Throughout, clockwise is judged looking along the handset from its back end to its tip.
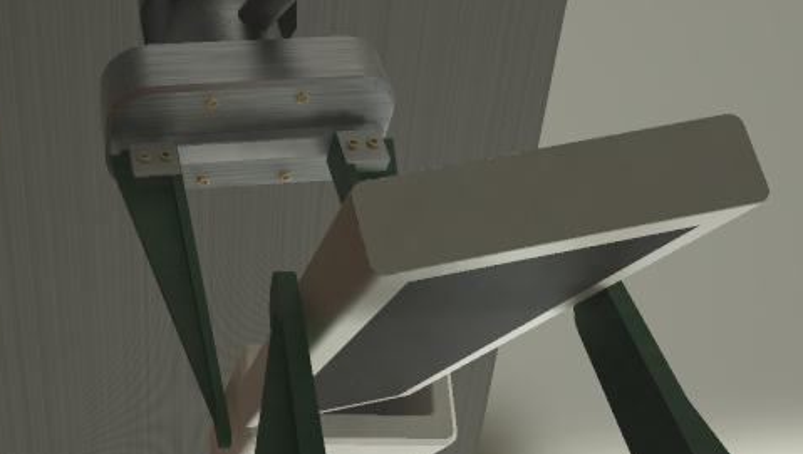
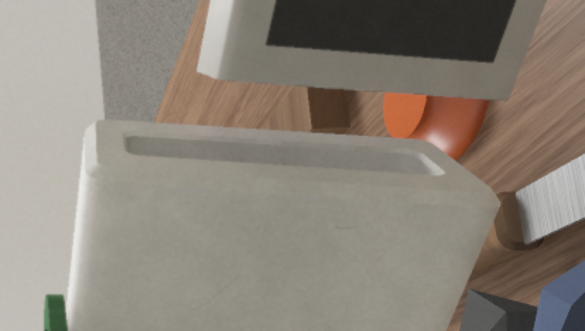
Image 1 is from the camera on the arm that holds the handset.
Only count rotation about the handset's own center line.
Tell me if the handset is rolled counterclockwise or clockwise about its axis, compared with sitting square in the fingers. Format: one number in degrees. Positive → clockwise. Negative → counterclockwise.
-12
